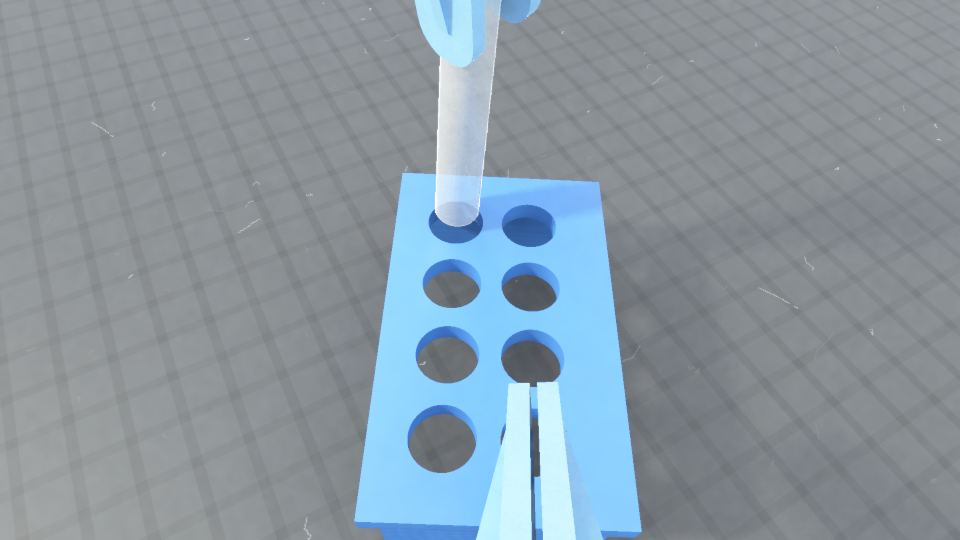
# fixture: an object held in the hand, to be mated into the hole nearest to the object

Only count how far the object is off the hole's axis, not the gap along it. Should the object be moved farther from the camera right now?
No
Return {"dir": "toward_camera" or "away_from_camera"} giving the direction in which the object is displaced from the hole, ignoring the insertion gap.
{"dir": "away_from_camera"}
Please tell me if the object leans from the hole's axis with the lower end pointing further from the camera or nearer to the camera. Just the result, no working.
Nearer
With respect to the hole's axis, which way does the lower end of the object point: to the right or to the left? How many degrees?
Left, 2°
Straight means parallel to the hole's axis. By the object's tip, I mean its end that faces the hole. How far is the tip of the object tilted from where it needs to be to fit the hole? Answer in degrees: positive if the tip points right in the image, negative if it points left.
-2°
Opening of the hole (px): (455,222)
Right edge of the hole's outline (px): (483,222)
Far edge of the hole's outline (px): (456,201)
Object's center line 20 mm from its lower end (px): (460,157)
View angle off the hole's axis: 39°
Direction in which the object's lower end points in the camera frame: [-0.08, 0.66, 0.75]
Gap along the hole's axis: 2.3 mm
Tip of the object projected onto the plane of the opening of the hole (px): (456,217)
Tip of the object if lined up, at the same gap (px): (455,216)
